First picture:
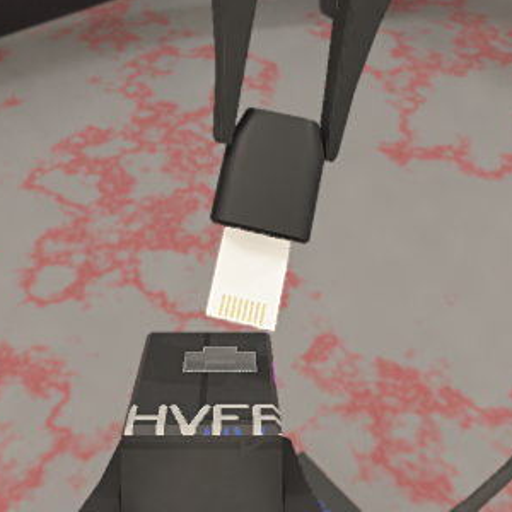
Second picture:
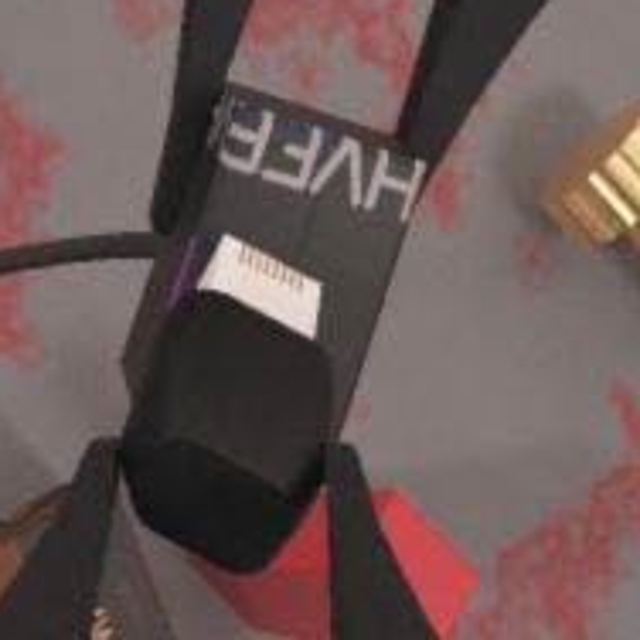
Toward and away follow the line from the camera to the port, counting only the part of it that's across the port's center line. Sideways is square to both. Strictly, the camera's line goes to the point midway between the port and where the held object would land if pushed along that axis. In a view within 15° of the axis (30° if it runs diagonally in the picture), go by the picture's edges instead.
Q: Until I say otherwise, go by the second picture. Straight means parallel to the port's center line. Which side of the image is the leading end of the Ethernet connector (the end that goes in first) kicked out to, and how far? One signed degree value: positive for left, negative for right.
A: -21°
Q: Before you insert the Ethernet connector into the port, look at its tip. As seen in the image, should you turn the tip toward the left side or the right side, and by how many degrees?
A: The left side, 21 degrees
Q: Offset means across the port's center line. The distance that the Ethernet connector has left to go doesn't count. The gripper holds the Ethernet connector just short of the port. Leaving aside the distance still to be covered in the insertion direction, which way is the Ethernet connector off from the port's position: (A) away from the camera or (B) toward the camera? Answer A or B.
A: B
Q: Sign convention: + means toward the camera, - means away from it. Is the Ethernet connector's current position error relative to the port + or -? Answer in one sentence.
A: The error is +.
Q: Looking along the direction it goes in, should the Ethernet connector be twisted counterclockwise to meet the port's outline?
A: Yes.
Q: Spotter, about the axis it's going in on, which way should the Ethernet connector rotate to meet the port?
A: Counterclockwise
